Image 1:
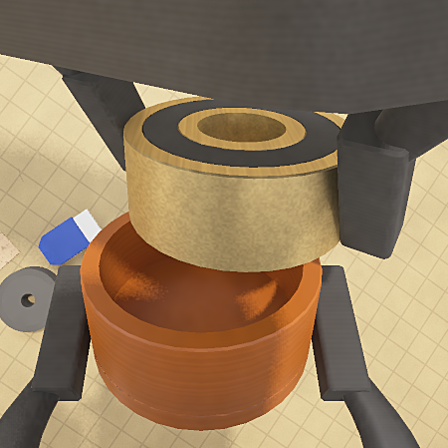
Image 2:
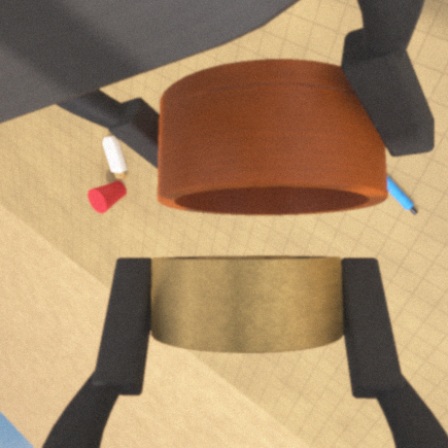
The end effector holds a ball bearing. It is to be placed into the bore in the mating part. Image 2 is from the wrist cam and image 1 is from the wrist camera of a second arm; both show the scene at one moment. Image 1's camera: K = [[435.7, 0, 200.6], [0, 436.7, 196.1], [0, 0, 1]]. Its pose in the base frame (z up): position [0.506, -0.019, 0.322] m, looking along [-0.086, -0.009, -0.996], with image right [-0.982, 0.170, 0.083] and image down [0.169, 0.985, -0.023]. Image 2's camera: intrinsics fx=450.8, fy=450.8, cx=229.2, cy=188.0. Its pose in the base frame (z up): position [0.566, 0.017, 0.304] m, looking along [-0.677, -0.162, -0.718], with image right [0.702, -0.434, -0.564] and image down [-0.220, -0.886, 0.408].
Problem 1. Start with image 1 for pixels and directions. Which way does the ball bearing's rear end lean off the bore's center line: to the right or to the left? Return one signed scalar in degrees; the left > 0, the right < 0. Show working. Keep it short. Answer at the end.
Leading end at (236, 205)
10 mm back along its center line: (239, 162)
If it were straight, that would be at (238, 162)
The difference has a component of 0.8 px to the right
At about 4.99 px/mm, that's 0.8 / 4.99 = 0.2 mm
Its rear end leans asin(0.2 / 10) = 1° that way, so its leading end points to the left
=> -1
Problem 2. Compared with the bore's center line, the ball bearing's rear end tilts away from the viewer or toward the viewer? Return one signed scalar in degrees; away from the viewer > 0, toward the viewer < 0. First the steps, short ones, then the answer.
If it were straight, the ball bearing would be seen about 58° from end-on
It's seen about 61° from end-on
Its rear end leans 61 - 58 = 3° away from the viewer, so its leading end points toward the viewer
=> 3
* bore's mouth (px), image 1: (201, 254)
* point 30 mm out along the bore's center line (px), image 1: (201, 129)
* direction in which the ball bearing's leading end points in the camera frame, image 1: [-0.02, 0.88, 0.47]
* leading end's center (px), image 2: (245, 257)
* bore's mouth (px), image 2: (269, 203)
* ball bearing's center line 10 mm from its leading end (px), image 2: (246, 299)
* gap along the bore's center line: 12.6 mm
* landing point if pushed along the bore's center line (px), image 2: (245, 206)
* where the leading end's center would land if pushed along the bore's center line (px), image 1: (234, 252)
